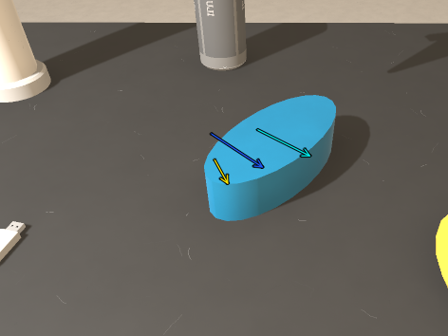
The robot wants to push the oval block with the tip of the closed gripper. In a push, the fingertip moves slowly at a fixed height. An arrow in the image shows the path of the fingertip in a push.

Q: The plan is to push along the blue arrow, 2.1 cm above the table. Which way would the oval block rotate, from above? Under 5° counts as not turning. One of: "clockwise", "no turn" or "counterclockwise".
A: counterclockwise
